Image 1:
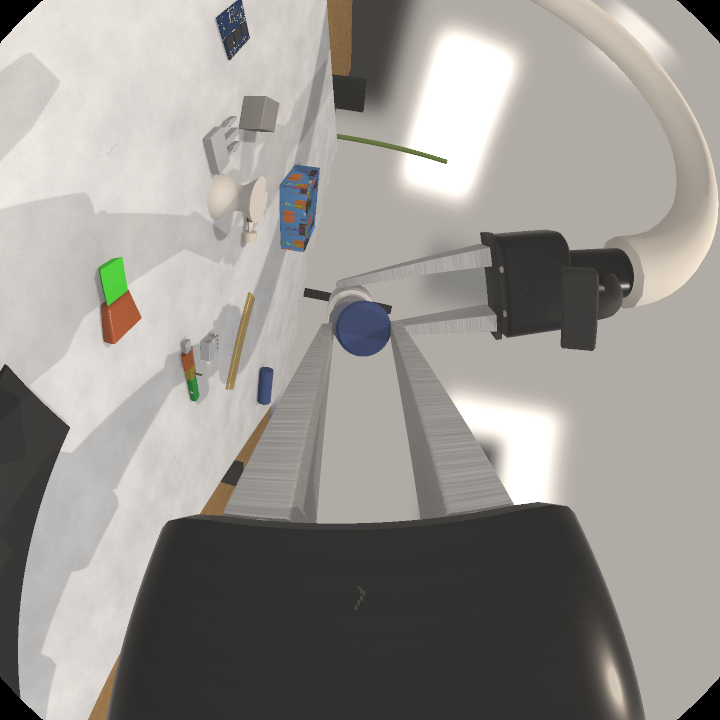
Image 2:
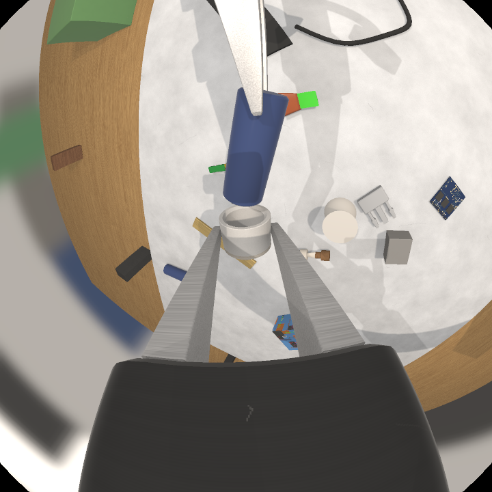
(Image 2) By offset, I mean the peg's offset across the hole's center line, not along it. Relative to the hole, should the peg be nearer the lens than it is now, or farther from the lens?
Nearer

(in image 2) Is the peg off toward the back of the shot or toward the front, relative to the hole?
Toward the back

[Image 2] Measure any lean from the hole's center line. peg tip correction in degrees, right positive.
14

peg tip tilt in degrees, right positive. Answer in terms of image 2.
-14

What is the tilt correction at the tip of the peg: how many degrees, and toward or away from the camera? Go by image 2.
11° toward the camera
